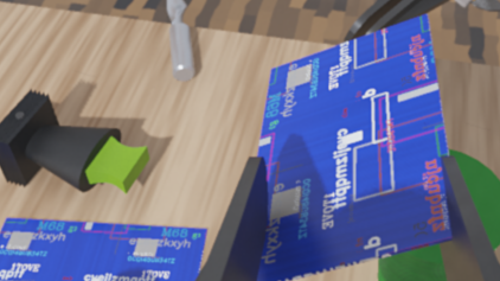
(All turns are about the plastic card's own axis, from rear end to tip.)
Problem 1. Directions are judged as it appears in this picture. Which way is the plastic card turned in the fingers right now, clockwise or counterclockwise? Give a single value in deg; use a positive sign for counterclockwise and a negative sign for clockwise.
23
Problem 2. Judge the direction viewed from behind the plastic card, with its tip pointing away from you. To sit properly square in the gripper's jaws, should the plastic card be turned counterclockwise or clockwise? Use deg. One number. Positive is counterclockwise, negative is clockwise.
-23
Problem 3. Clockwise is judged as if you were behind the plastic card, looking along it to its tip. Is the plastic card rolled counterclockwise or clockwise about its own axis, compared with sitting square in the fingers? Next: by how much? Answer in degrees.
23° counterclockwise
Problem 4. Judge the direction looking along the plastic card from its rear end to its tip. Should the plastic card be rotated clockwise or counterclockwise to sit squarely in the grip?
Clockwise
